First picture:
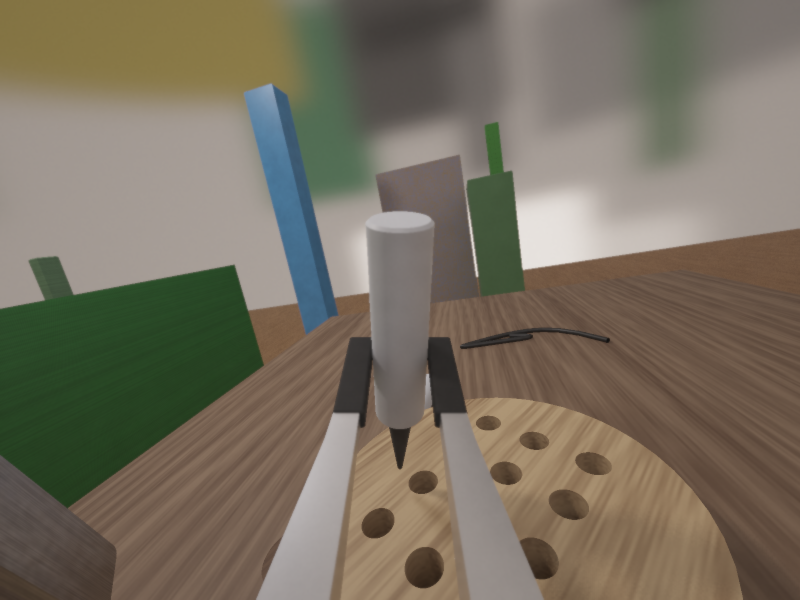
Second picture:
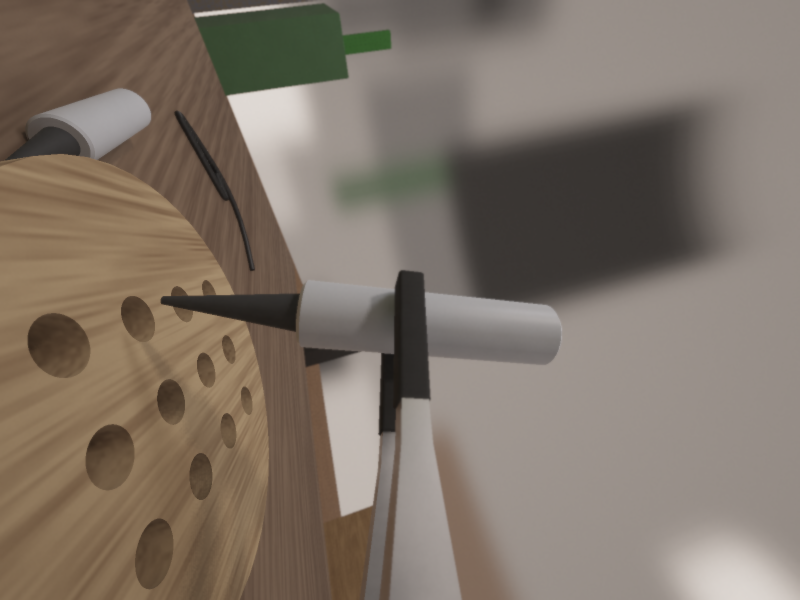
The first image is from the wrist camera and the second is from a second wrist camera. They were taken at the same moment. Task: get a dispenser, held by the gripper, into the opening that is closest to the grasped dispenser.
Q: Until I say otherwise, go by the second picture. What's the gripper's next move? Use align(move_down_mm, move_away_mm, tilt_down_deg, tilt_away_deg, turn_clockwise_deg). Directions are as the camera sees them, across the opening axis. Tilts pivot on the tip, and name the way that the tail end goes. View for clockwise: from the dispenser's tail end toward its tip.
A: align(3.7, 8.8, -20, 3, 0)
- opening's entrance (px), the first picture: (423, 481)
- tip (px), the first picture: (399, 466)
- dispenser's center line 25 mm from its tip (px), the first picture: (399, 431)
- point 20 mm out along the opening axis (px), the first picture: (416, 445)
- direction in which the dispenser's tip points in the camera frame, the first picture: [0.00, 0.87, 0.49]
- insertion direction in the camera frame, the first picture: [0.18, 0.96, 0.20]
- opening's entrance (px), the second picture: (139, 318)
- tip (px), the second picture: (162, 300)
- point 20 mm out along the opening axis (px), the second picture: (208, 302)
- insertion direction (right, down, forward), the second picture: [-0.96, 0.25, -0.16]
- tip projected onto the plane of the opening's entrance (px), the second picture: (114, 311)
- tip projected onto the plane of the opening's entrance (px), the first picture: (404, 489)
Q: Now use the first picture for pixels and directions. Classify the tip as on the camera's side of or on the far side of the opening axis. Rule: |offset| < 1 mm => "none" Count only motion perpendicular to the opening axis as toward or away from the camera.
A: camera's side
